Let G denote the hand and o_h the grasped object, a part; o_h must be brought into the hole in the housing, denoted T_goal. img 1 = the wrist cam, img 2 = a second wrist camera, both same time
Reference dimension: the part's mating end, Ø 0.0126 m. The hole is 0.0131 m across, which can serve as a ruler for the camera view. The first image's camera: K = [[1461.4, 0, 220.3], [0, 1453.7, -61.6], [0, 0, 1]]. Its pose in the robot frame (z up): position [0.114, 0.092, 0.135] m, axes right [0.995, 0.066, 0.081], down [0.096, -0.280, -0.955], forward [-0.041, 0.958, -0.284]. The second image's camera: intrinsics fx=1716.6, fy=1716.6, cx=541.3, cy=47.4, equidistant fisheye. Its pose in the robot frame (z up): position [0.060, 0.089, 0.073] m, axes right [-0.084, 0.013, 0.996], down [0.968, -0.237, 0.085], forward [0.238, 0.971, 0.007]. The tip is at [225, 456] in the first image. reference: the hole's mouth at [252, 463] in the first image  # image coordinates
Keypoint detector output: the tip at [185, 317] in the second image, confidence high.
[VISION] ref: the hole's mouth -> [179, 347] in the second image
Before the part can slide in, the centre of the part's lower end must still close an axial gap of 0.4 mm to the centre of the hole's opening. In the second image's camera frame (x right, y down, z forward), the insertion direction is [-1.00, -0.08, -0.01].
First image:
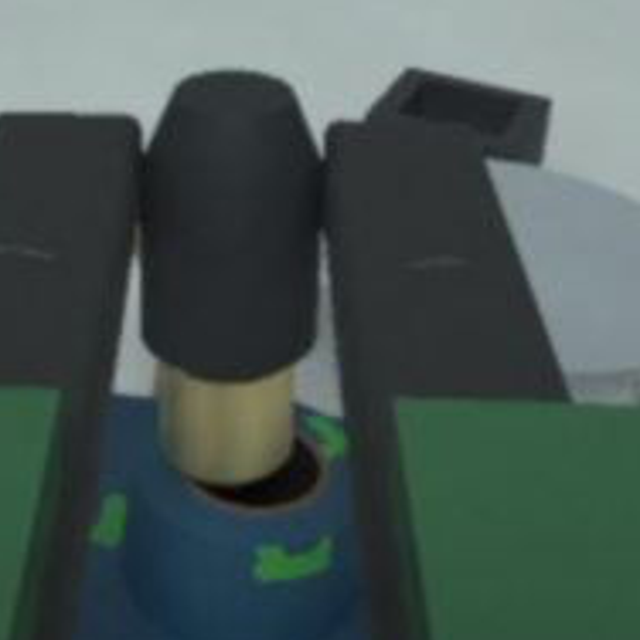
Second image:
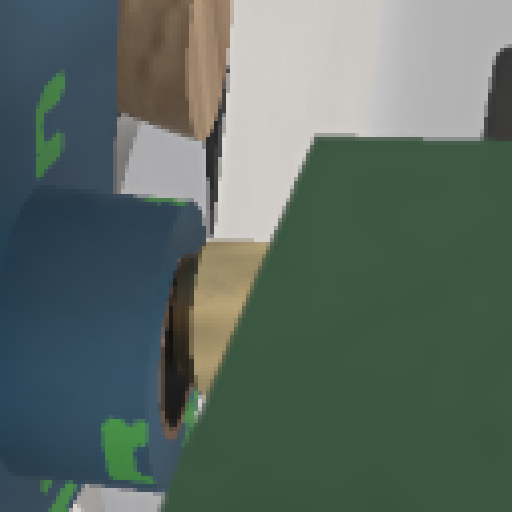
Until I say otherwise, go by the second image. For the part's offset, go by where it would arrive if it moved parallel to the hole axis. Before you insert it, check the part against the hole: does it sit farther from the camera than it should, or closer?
Closer
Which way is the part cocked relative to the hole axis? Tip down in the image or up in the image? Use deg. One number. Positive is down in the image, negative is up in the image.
+3
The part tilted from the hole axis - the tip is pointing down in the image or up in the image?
down
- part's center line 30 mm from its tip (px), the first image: [232, 171]
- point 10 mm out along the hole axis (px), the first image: [261, 372]
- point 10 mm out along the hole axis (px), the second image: [304, 360]
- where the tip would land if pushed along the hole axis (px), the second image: [179, 317]
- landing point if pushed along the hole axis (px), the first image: [224, 460]
